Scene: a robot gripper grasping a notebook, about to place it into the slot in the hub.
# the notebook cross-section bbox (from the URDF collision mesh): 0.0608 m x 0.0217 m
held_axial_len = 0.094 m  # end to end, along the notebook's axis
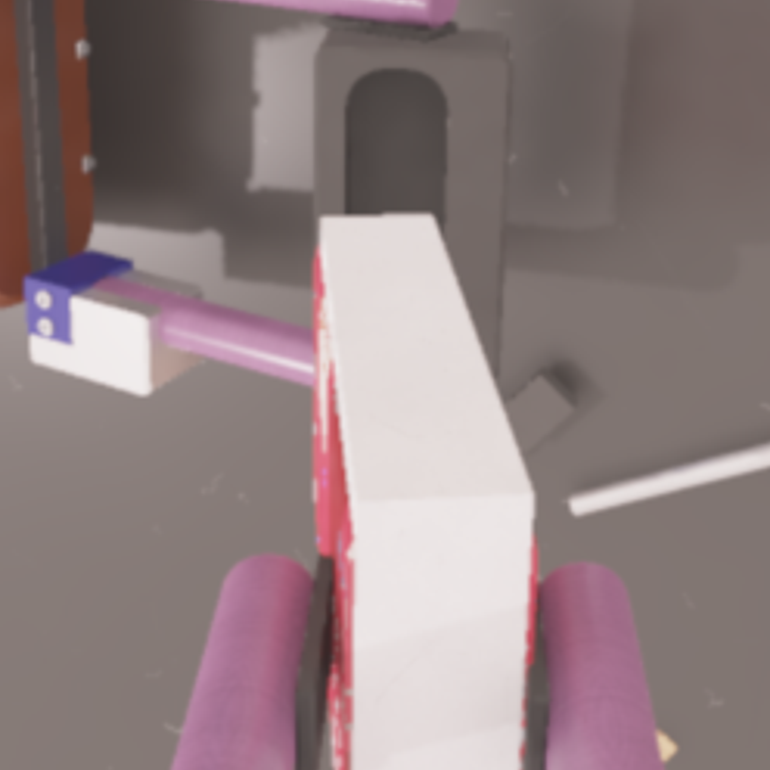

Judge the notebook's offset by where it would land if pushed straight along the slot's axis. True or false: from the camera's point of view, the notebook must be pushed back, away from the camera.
False
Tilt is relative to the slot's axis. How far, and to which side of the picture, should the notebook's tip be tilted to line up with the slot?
8° to the right
